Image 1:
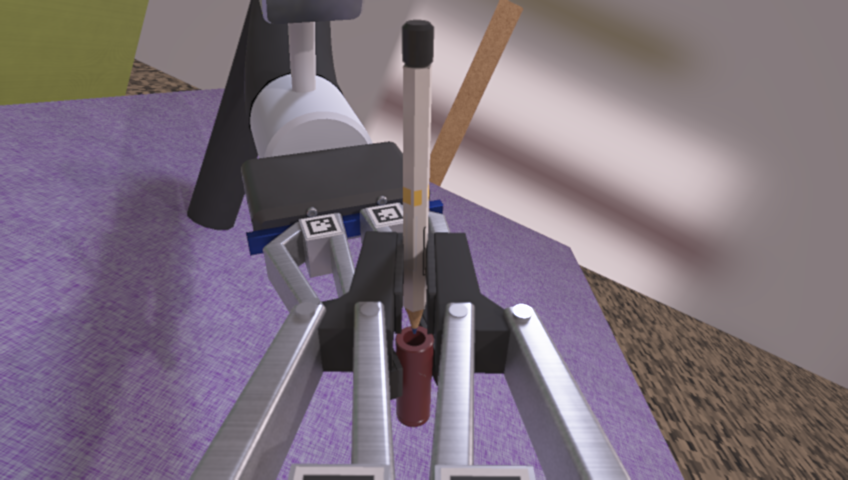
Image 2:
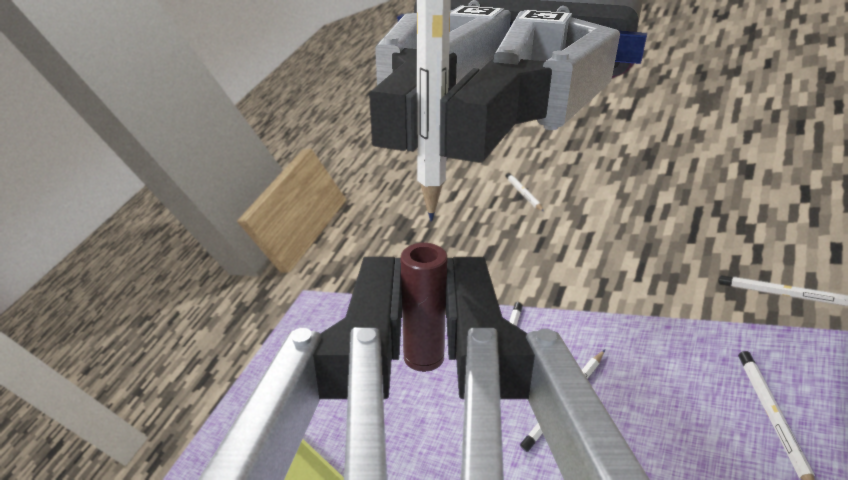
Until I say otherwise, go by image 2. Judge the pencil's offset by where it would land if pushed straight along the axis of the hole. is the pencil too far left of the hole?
no

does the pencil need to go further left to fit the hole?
yes

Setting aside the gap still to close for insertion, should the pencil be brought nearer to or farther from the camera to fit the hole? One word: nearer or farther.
nearer

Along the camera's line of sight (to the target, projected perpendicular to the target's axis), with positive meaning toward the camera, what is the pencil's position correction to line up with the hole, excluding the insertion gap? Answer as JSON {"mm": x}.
{"mm": 5}

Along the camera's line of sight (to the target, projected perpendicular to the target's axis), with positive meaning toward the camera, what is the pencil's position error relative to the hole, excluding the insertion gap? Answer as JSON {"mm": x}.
{"mm": -5}
